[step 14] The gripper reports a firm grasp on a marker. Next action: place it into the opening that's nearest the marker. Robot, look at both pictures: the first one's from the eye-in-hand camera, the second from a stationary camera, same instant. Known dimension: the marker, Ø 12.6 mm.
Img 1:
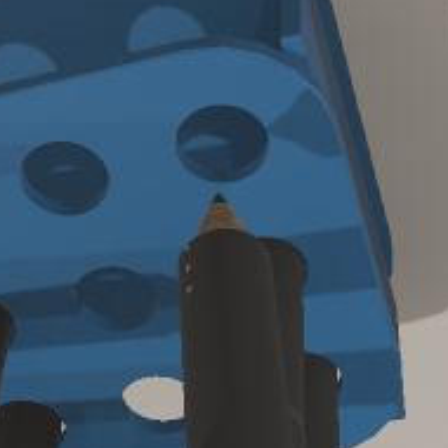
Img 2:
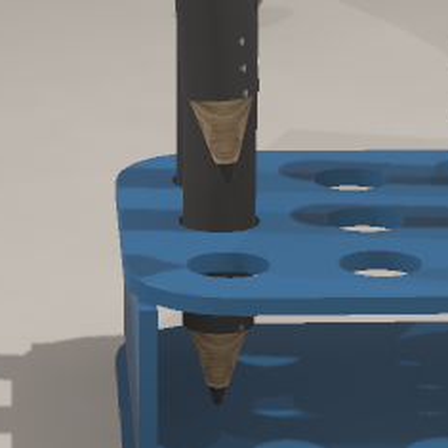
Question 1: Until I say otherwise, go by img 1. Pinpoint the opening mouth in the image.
(221, 144)
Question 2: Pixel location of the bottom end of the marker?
(218, 197)
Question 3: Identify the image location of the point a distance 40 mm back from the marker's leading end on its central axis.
(235, 396)
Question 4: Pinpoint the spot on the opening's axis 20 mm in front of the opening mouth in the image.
(216, 225)
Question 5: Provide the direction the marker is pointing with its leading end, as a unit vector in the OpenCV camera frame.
[0.01, -0.67, 0.74]
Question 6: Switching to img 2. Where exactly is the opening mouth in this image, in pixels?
(228, 264)
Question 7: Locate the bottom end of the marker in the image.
(227, 183)
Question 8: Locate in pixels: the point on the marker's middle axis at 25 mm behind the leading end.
(216, 32)
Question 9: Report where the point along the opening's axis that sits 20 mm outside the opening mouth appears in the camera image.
(229, 147)
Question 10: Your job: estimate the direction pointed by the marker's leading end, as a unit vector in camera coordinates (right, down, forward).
[0.08, 0.94, 0.32]
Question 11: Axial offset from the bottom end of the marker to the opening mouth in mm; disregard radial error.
14 mm
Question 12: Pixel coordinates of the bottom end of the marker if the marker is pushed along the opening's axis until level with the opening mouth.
(226, 266)
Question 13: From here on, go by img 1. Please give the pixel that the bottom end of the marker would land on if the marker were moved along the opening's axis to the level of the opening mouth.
(222, 140)
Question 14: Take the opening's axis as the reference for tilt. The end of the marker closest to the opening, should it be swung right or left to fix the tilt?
It should be swung right.
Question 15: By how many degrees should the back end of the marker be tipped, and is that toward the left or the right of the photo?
5°, toward the left.
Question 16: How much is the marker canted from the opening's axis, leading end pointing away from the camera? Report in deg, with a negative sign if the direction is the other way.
-1
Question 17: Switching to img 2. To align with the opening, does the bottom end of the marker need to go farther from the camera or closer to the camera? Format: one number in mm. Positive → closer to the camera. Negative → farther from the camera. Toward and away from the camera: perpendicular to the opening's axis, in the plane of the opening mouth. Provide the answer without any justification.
-1
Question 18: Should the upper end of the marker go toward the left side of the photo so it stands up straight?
No
